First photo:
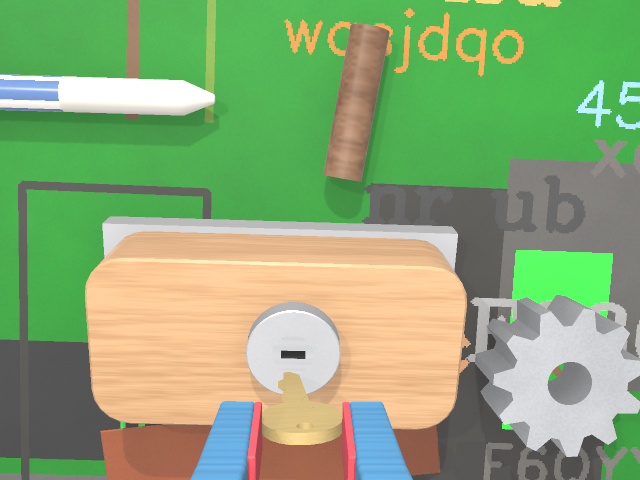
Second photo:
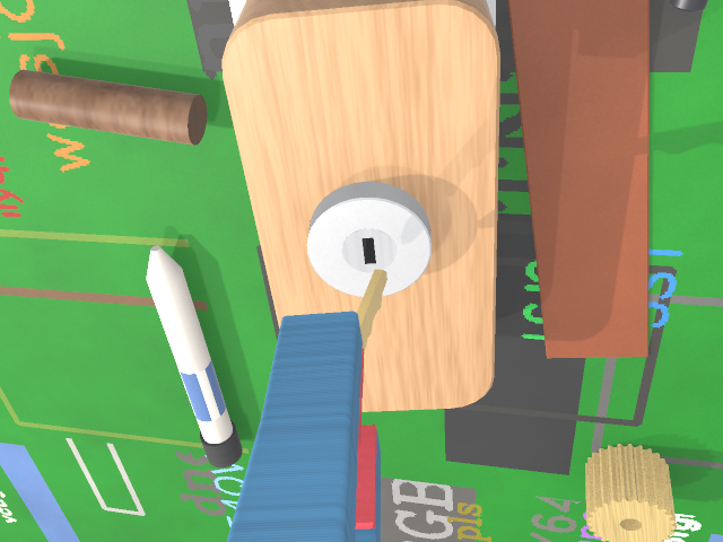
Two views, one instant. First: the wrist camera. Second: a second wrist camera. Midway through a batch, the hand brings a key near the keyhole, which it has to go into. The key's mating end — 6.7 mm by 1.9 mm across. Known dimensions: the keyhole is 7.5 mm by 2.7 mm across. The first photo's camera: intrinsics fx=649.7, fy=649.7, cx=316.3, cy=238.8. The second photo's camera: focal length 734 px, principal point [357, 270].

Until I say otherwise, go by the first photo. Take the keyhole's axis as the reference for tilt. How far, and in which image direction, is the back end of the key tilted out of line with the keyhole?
7° to the right
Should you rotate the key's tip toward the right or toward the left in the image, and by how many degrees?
Toward the right, 7°
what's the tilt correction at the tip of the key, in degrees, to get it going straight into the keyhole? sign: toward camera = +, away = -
+11°
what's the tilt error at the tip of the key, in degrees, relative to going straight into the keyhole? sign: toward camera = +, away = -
-11°
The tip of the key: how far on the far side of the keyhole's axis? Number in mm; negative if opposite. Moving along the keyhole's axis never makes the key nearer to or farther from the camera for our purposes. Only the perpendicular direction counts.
3.1
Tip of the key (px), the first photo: [286, 375]
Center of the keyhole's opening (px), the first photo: [293, 354]
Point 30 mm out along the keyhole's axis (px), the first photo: [291, 407]
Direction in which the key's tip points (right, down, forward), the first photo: [-0.15, -0.11, 0.98]
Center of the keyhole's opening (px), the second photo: [369, 251]
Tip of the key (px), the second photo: [382, 275]
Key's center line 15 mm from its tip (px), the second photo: [368, 312]
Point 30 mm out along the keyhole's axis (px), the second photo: [365, 340]
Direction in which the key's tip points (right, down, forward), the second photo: [0.23, -0.52, 0.82]
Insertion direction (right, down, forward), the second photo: [0.03, -0.62, 0.78]
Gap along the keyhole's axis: 7.2 mm
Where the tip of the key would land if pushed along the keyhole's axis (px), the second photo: [383, 256]
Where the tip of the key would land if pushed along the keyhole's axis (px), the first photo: [287, 363]
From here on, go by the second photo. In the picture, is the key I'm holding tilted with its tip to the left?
No
